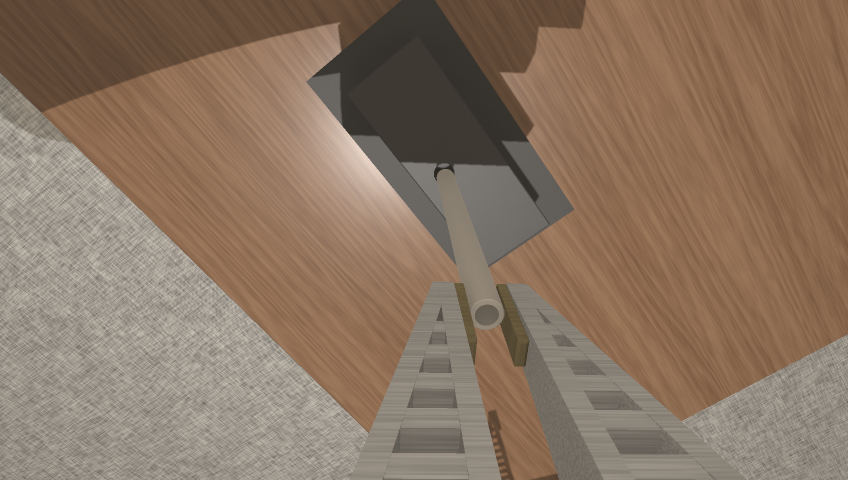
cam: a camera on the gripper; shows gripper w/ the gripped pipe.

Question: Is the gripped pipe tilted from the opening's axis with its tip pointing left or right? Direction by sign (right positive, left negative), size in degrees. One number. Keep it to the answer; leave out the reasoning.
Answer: 0
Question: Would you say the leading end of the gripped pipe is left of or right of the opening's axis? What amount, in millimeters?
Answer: 0 mm
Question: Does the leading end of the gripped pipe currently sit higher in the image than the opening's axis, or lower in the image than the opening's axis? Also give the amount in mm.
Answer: 1 mm higher
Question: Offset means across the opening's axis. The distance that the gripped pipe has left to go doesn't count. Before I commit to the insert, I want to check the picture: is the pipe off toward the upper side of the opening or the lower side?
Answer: It's off toward the upper side in the picture.
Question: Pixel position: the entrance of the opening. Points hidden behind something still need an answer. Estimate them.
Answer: (444, 173)
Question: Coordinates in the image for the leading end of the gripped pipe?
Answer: (445, 177)
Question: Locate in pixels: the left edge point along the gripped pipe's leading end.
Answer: (436, 177)
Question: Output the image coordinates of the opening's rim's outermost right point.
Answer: (454, 173)
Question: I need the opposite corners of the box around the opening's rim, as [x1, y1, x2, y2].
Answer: [433, 163, 454, 183]
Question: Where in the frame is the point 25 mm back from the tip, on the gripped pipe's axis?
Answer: (451, 198)
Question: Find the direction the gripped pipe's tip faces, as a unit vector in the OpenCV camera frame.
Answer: [-0.03, -0.38, 0.92]
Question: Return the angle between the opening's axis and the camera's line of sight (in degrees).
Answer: 15
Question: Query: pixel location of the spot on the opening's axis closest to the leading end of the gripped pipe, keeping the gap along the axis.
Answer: (445, 179)
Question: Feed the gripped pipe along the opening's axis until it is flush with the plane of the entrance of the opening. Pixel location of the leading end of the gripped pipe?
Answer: (443, 171)
